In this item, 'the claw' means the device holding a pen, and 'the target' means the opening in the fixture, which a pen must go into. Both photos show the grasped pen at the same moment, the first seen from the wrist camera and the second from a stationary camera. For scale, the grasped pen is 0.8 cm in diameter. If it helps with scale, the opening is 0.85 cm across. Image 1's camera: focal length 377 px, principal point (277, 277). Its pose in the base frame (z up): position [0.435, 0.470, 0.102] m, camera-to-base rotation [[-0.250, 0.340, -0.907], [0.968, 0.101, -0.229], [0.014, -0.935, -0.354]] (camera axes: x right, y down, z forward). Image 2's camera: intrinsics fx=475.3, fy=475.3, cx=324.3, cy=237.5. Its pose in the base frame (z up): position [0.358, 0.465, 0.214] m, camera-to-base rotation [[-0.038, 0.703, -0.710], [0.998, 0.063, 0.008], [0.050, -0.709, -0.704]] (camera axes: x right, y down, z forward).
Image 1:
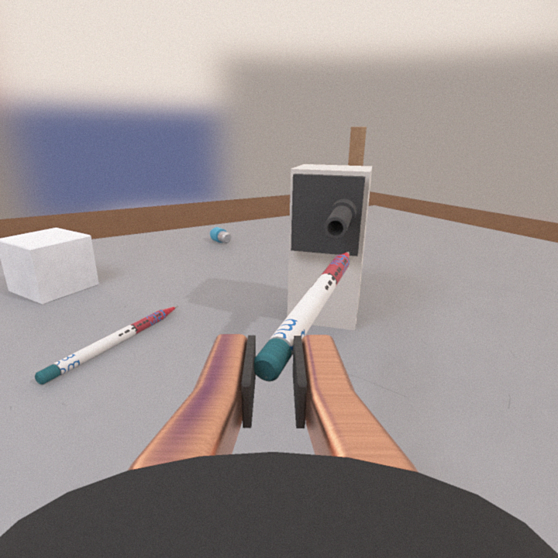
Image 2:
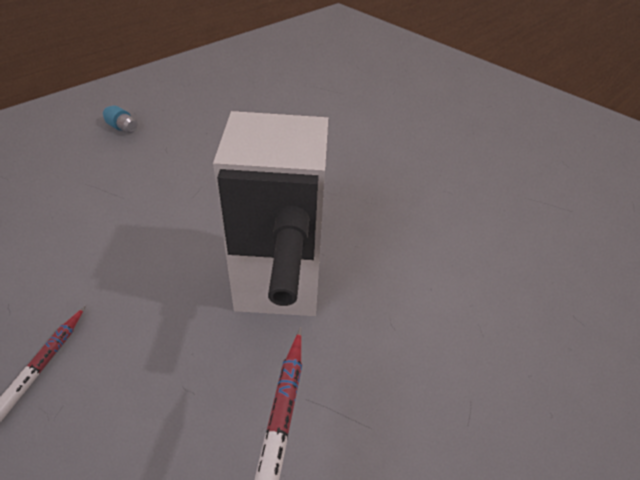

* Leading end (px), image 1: (348, 252)
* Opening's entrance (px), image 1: (335, 228)
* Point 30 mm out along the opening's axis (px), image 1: (328, 242)
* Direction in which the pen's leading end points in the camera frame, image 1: [0.36, -0.33, 0.87]
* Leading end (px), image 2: (300, 327)
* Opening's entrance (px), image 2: (282, 297)
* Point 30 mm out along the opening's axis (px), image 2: (274, 361)
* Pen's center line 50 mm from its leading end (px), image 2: (274, 445)
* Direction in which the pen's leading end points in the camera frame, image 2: [0.15, -0.69, 0.71]
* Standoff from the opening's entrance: 6.9 mm
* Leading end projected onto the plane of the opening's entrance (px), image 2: (301, 314)
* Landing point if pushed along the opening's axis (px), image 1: (349, 249)

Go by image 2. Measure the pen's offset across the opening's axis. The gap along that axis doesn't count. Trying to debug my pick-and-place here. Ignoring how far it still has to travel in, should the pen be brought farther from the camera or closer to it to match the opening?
Closer

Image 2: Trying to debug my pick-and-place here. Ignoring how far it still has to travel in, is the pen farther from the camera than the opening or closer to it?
Farther

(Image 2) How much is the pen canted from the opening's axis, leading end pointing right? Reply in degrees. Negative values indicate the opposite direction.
6

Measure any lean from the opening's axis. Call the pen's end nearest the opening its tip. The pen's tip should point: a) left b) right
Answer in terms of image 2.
a
